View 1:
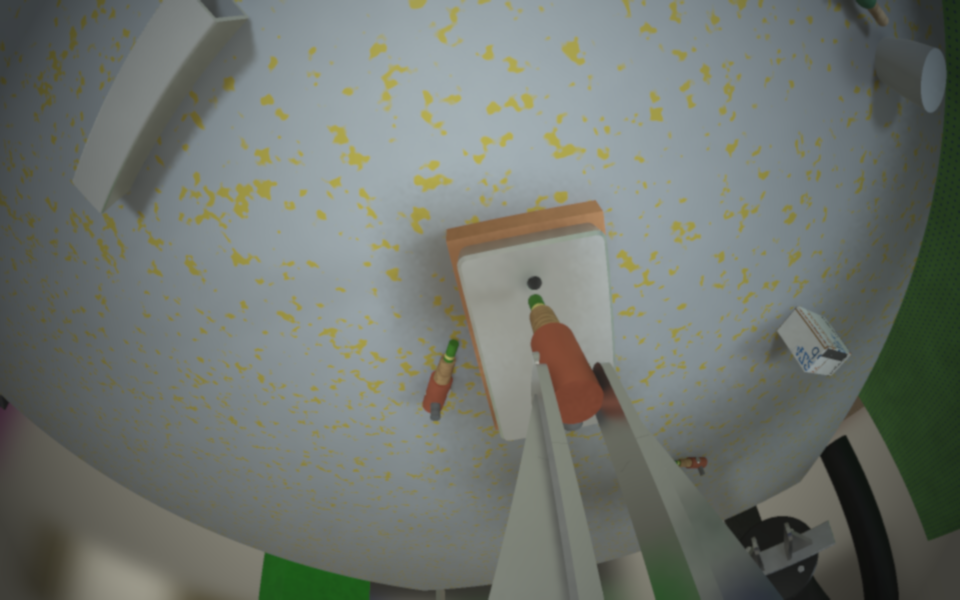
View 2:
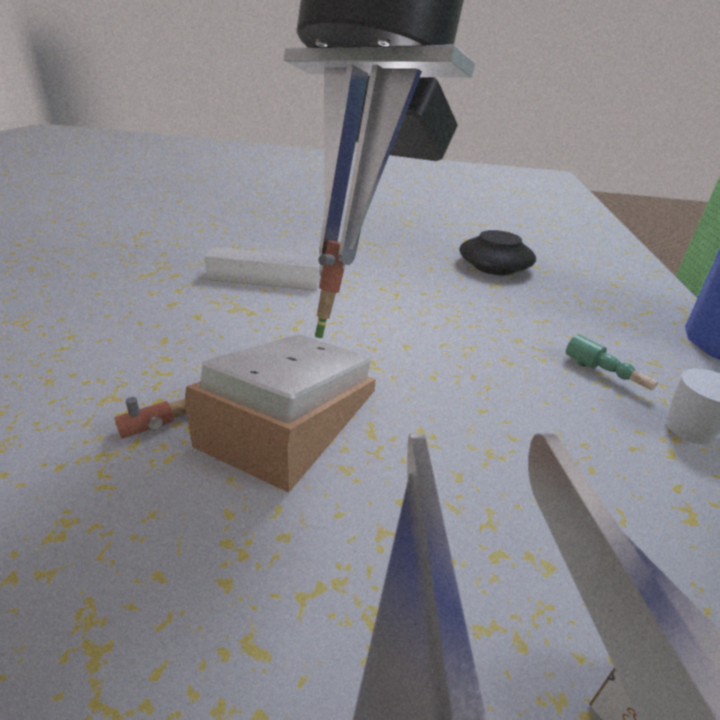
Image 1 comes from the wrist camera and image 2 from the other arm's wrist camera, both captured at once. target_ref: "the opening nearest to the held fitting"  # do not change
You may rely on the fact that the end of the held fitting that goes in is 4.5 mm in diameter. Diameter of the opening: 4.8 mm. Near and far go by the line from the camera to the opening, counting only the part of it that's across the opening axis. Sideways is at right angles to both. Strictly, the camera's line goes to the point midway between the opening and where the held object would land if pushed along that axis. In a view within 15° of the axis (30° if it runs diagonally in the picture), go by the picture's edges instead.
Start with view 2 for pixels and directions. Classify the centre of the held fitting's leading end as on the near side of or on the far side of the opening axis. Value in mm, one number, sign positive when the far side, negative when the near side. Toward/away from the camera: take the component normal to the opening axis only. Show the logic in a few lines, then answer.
View 2: leading end at (318, 337), opening at (321, 348)
View 1: leading end at (535, 300), opening at (534, 283)
Let g be the gap along the axis, d the offset away from view 2's camera, and s the offset to the right in view 2
s ≈ -2.3 mm
In view 2 it looks 5.6 mm out along the axis: 0.96 g + 0.29 d = 5.6
In view 1 it looks 5.0 mm out along the axis: 0.39 g - 0.88 d - 0.29 s = 5.0
Solving: g = 6.5 mm, d = -2.1 mm
=> -2.1
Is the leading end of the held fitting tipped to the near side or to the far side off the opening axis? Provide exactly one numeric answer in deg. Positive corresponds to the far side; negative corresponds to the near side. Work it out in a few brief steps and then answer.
If it were straight, the held fitting would be seen about 74° from end-on
It's seen about 74° from end-on
Its tail end leans 74 - 74 = 0°
=> 0
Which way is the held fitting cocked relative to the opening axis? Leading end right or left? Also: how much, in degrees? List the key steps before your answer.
Leading end at (318, 337)
30 mm back along its center line: (330, 281)
If it were straight, that would be at (328, 280)
The difference has a component of 2.3 px right
At about 2.0 px/mm, that's 2.3 / 2.0 = 1.2 mm
Its tail end leans asin(1.2 / 30) = 2° that way, so its leading end points left
=> 2° left
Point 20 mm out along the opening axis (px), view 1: (544, 311)
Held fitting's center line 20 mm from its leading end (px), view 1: (548, 331)
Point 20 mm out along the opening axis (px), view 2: (327, 312)
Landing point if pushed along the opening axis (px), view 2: (316, 348)
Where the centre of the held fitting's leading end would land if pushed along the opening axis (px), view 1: (532, 292)
